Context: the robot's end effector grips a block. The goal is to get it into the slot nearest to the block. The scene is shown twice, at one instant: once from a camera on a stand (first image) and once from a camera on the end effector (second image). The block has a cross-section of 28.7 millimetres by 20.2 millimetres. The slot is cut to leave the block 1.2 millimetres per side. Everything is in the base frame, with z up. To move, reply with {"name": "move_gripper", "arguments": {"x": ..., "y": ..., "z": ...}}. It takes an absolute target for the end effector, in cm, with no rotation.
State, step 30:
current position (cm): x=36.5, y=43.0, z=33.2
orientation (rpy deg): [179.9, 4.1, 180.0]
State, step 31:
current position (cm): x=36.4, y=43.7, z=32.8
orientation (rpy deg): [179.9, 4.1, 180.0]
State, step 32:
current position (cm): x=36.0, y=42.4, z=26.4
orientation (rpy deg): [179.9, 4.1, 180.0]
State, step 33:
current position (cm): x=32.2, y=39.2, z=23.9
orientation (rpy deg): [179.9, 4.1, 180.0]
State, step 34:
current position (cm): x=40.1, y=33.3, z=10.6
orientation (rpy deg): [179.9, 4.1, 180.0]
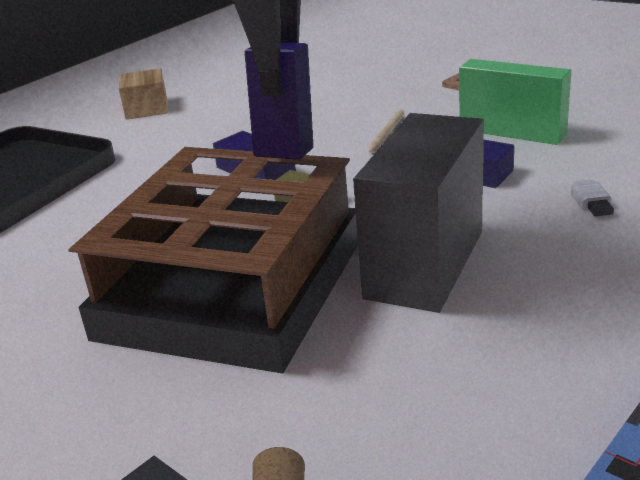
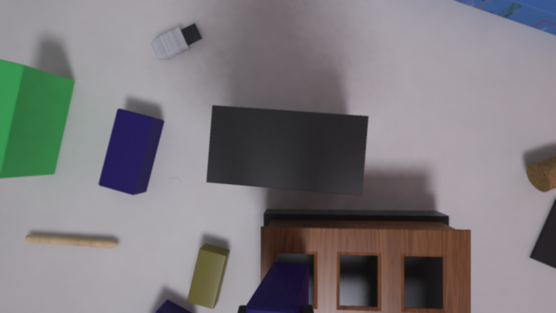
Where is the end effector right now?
x=40.1, y=33.3, z=10.6

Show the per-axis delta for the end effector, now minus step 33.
x=7.9, y=-5.9, z=-13.3

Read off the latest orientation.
[179.9, 4.1, 180.0]
